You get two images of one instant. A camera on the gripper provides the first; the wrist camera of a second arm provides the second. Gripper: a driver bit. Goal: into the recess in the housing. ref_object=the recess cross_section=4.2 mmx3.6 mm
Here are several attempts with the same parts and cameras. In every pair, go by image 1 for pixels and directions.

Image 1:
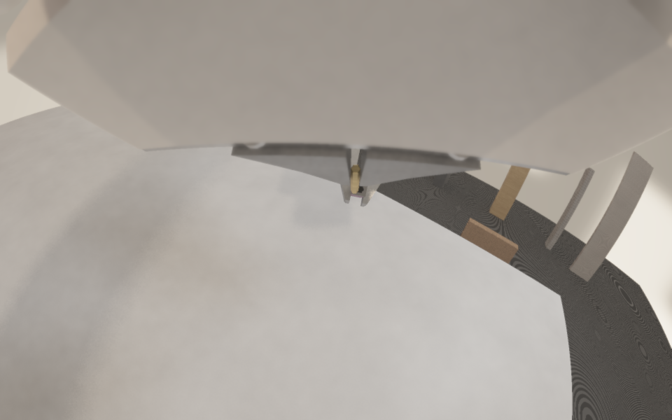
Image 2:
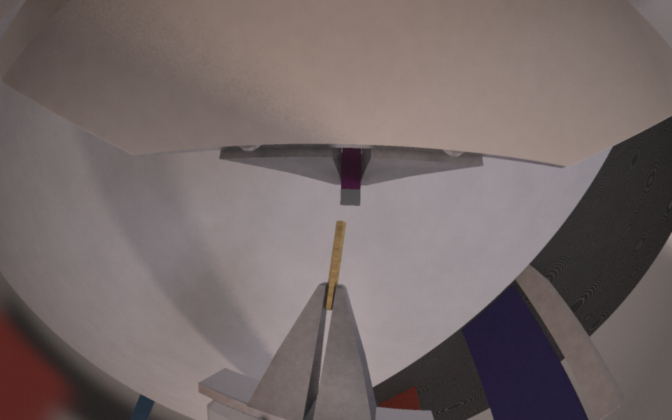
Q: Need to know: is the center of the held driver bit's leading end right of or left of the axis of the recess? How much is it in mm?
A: 3.3 mm left
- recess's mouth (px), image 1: (360, 189)
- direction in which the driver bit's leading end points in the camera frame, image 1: [0.04, 0.16, 0.99]

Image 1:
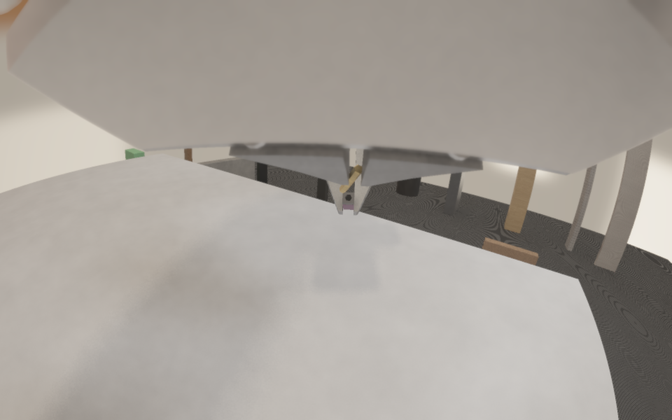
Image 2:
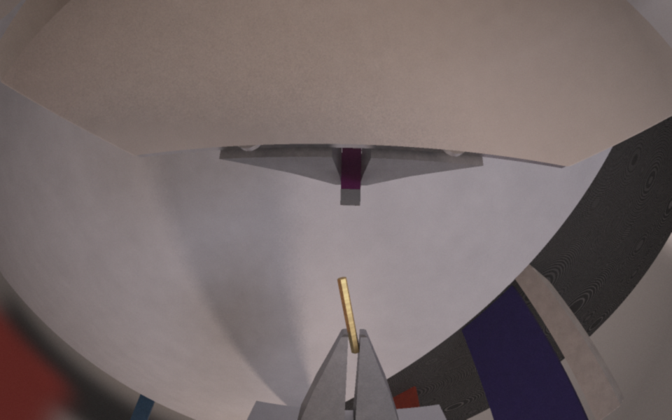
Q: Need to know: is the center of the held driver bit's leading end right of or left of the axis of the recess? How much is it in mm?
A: 2.4 mm left
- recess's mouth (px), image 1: (348, 197)
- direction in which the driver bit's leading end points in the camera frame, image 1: [-0.17, 0.15, 0.97]

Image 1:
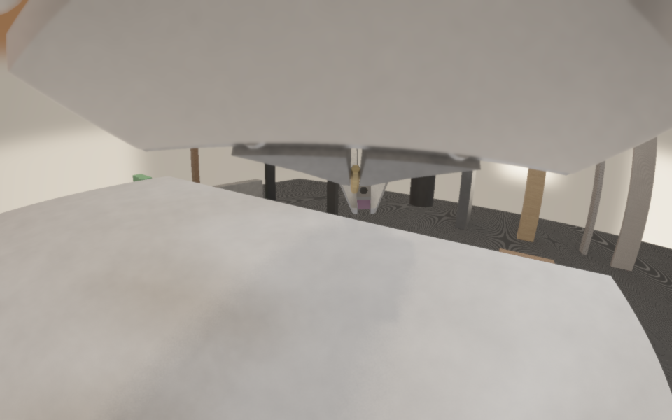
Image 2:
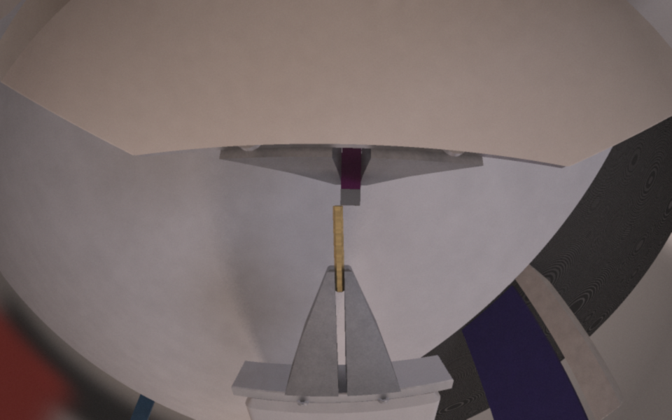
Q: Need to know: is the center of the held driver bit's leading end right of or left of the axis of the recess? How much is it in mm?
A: 4.4 mm left
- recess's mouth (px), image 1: (363, 190)
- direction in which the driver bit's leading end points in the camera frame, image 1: [0.04, 0.16, 0.99]
